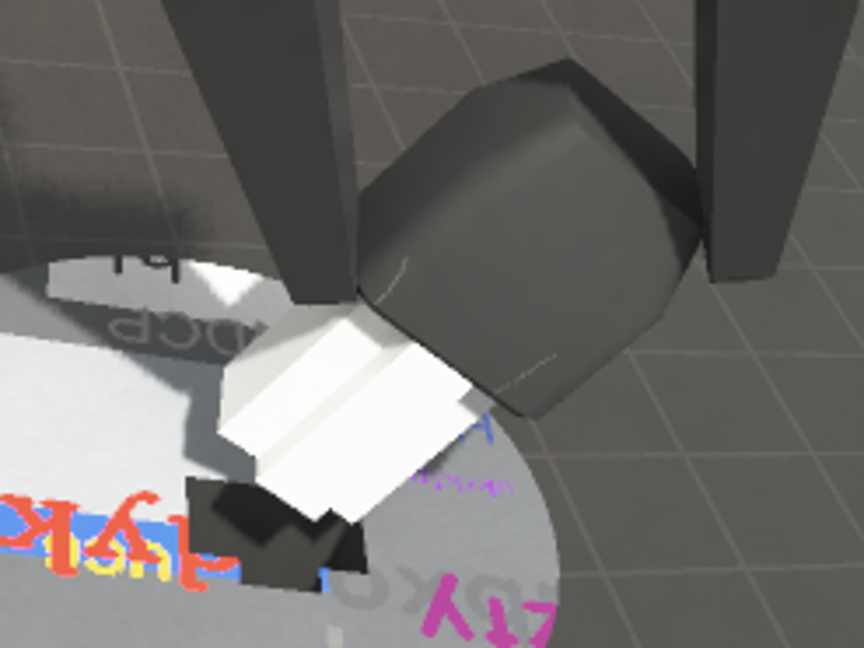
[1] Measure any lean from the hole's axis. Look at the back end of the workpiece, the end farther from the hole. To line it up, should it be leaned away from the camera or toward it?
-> Toward it
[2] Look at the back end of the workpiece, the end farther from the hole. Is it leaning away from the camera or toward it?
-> Away
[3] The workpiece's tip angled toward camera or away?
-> toward
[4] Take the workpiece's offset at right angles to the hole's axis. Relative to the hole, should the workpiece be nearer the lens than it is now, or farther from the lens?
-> Nearer
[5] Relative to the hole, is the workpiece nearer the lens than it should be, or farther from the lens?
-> Farther
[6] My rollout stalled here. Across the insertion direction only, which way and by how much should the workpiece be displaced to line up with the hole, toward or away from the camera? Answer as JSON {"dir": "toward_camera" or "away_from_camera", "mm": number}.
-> {"dir": "toward_camera", "mm": 3}
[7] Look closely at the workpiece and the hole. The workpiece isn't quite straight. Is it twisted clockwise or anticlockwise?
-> clockwise
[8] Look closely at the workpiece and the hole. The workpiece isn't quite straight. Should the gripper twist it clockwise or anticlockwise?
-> anticlockwise
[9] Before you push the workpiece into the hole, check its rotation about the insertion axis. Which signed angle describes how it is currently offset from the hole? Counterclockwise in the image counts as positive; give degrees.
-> -7°
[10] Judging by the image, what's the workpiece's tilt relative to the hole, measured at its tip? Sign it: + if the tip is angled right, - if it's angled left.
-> -26°
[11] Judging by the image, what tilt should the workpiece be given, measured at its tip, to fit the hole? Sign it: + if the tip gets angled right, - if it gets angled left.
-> 26°
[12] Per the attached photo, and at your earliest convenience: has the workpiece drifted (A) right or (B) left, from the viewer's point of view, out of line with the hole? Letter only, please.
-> B
